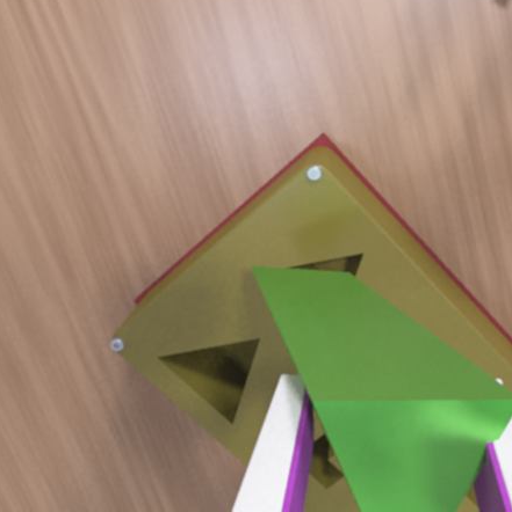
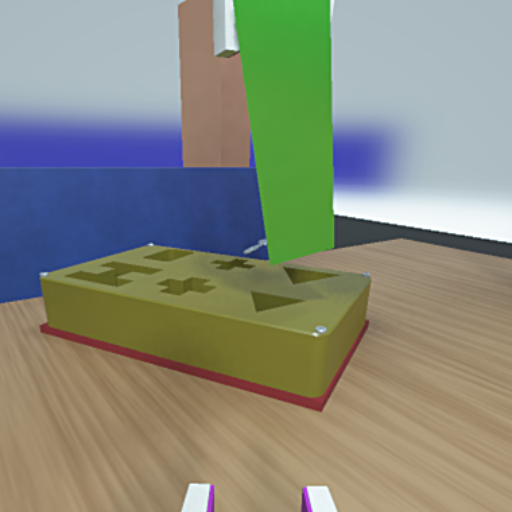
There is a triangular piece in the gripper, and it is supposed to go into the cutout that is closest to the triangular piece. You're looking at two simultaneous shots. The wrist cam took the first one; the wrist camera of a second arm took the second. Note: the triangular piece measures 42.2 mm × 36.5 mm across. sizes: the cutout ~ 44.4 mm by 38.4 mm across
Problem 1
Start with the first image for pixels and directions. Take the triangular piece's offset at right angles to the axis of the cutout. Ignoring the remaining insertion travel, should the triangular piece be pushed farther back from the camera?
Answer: Yes.

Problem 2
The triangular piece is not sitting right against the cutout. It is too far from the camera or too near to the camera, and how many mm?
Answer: Too near to the camera, by 12.0 mm.

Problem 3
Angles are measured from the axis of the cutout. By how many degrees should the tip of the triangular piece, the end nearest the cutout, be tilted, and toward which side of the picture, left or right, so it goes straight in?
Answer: 14° to the right

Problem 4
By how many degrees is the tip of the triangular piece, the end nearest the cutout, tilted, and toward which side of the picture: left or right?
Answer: 14° to the left

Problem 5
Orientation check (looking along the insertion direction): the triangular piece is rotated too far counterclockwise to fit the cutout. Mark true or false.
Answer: False

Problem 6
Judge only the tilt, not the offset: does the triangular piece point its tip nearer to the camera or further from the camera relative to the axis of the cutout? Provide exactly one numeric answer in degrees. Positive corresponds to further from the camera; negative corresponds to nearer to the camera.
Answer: 17

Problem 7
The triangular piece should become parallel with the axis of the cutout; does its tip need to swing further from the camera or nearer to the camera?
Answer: Nearer
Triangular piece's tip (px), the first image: [297, 298]
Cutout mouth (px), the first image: [325, 284]
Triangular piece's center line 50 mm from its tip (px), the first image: [322, 334]
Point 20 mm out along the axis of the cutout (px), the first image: [322, 304]
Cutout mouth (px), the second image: [271, 300]
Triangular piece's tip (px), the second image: [295, 247]
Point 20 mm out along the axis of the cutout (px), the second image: [272, 273]
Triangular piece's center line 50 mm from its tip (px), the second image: [289, 171]
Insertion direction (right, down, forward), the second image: [-0.02, 0.92, 0.38]
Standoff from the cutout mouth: 40.2 mm
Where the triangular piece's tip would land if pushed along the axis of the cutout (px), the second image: [291, 306]
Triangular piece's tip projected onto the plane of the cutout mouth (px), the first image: [307, 258]

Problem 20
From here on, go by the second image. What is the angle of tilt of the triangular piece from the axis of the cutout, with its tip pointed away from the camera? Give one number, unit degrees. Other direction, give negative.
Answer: 20

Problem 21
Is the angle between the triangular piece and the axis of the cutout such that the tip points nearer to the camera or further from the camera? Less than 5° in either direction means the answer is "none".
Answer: Further
